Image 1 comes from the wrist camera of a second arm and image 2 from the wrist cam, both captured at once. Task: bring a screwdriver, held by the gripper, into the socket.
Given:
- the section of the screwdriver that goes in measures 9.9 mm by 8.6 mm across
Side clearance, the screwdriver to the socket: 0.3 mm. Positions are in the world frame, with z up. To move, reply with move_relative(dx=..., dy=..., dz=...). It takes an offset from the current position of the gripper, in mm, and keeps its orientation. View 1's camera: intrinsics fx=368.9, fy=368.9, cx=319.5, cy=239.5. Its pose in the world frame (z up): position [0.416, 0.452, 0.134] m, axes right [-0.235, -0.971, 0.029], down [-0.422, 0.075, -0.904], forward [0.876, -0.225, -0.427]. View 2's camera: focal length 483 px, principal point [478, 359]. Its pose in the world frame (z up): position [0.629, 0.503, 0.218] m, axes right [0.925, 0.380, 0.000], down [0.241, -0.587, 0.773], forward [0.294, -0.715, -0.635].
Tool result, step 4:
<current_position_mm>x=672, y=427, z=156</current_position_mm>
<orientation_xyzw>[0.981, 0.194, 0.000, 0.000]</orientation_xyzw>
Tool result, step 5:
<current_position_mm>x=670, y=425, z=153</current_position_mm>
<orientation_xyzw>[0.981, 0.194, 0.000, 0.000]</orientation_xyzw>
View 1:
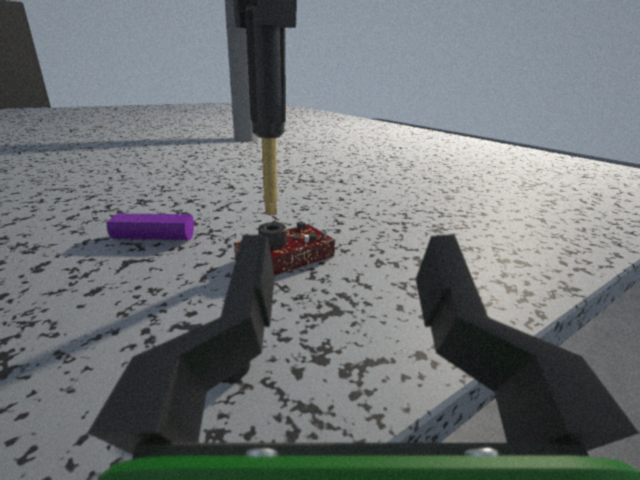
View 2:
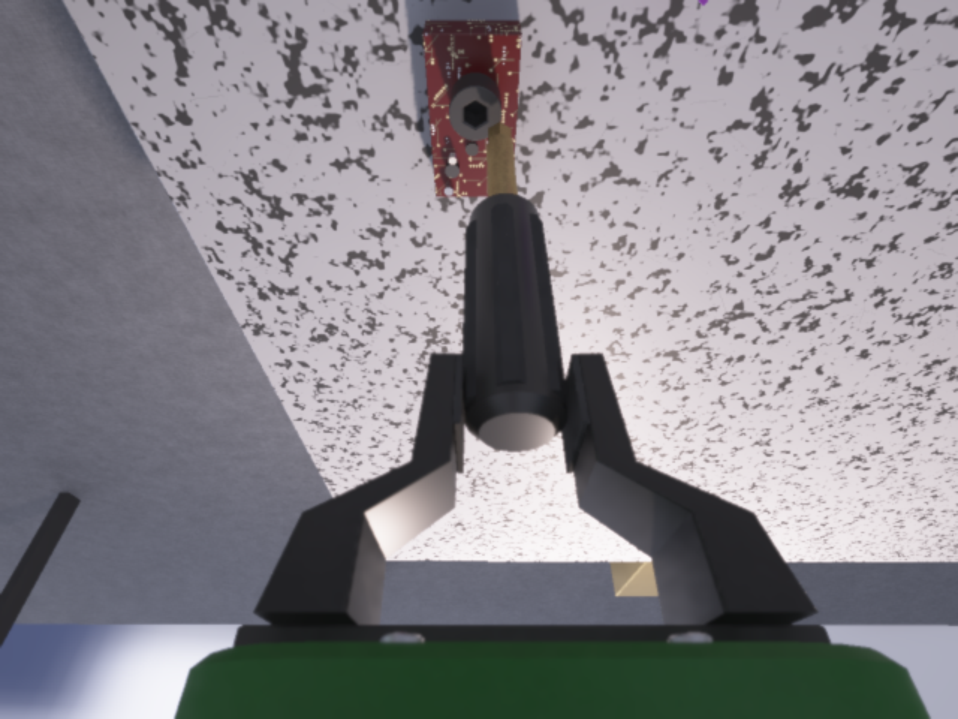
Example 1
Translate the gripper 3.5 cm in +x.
move_relative(dx=35, dy=0, dz=0)

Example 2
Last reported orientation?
[0.981, 0.194, 0.000, 0.000]

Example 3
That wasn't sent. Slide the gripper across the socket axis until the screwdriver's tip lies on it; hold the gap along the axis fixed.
move_relative(dx=-10, dy=0, dz=0)

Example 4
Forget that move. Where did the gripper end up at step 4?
x=672, y=427, z=156
